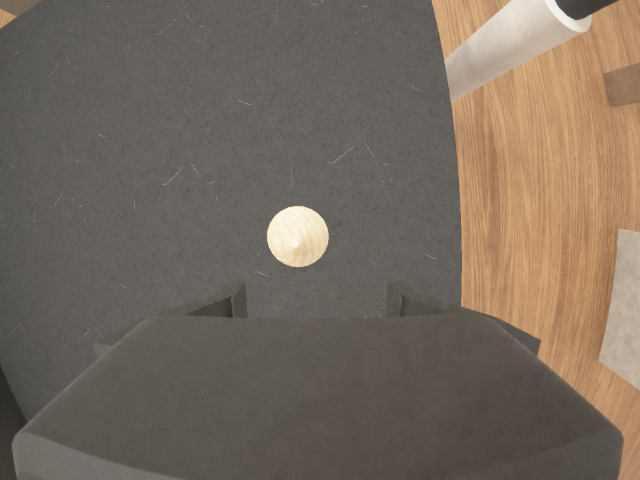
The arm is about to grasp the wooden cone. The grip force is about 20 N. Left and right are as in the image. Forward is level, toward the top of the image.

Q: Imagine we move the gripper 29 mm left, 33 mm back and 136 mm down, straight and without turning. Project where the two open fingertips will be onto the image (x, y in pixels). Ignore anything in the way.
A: (248, 282) and (322, 282)

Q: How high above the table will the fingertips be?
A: 20 mm

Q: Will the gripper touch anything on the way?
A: No
